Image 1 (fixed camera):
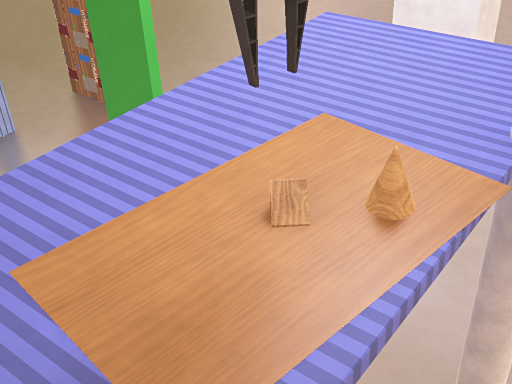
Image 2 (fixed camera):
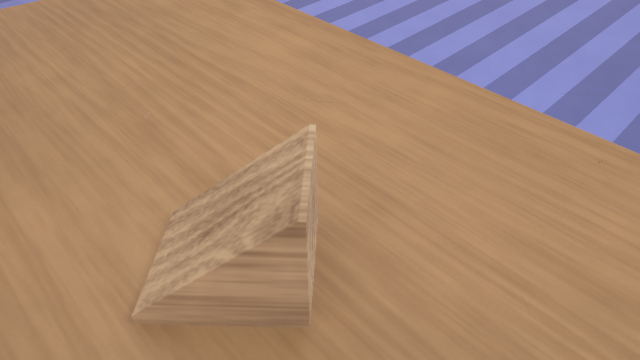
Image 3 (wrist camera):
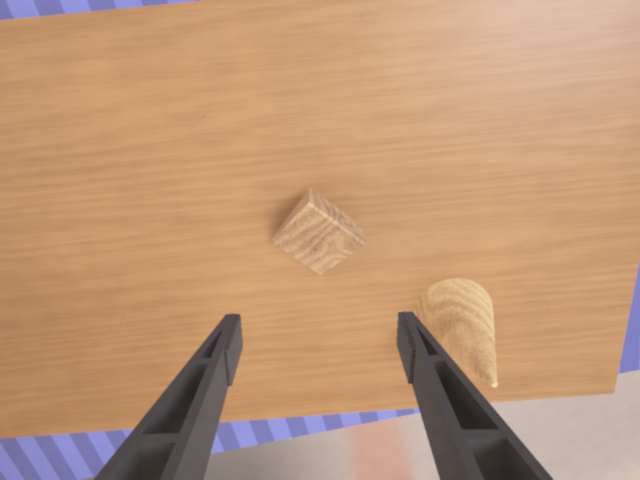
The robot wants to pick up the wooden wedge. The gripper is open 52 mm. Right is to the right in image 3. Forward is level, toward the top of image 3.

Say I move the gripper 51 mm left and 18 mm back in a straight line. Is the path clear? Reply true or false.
true
